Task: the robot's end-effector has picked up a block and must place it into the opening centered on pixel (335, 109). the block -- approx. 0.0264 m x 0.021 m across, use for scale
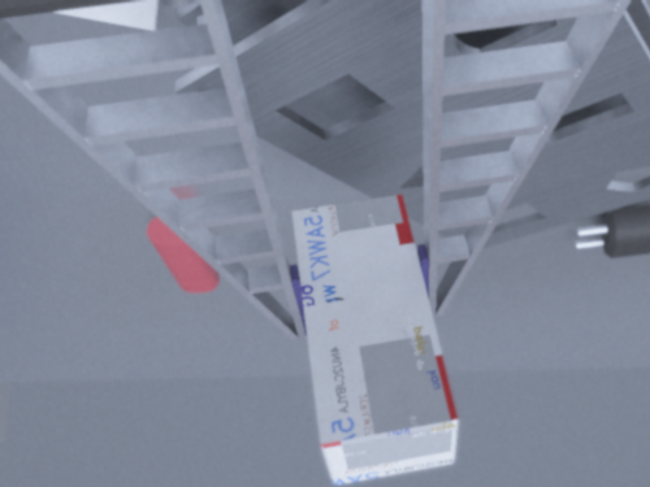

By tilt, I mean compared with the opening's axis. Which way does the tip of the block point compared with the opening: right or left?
Left

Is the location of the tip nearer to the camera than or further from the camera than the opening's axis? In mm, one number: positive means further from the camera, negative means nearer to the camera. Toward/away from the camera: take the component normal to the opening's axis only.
-21.7

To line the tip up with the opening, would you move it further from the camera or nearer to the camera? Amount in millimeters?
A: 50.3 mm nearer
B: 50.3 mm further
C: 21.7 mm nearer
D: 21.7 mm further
D

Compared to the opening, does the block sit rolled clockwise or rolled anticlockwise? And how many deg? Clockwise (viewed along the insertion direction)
35° clockwise

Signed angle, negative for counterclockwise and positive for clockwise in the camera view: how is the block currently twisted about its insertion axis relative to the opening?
35°

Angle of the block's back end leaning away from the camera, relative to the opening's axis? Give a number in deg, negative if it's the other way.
-18

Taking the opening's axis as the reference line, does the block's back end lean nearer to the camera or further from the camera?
nearer

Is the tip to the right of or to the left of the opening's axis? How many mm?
2.5 mm right

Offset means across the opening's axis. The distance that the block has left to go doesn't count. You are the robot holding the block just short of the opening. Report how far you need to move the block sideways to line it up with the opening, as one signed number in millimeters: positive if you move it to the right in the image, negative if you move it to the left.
-2.5 mm

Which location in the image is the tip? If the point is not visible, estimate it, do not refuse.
(351, 229)

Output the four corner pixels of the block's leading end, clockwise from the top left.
(294, 210), (399, 194), (401, 246), (306, 261)

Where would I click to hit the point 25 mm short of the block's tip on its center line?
(366, 311)

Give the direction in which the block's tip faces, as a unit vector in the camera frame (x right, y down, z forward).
[-0.18, -0.81, 0.56]

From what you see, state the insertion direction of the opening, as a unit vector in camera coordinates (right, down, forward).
[-0.07, -0.95, 0.29]

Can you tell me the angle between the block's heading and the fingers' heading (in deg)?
90

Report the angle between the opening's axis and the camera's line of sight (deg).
57

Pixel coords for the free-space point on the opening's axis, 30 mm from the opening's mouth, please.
(340, 200)

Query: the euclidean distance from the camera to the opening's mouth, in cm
21.7 cm

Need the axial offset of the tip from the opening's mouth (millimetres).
48.5

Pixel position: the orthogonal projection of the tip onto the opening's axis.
(343, 260)

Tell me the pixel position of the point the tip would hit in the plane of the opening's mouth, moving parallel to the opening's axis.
(342, 64)
